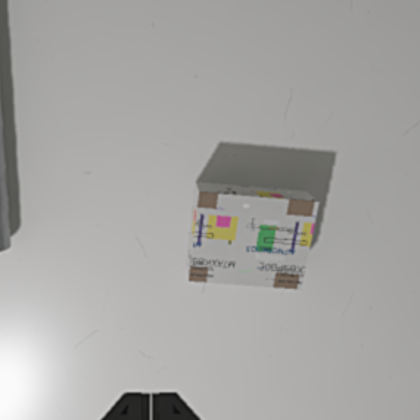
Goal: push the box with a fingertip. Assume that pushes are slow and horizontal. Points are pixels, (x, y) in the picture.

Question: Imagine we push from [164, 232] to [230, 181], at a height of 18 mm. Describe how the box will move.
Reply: It slides, and turns clockwise by about 35° (seen from above).
